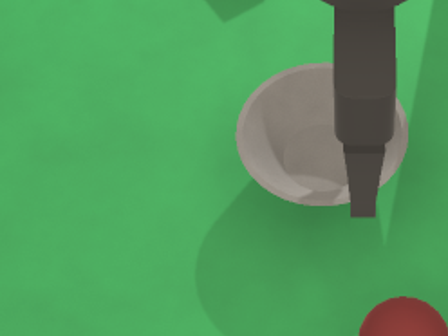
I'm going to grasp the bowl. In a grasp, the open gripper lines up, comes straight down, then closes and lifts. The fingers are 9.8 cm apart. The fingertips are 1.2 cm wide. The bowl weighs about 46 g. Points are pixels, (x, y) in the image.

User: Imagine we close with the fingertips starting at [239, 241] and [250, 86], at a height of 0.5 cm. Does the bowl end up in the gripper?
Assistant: No
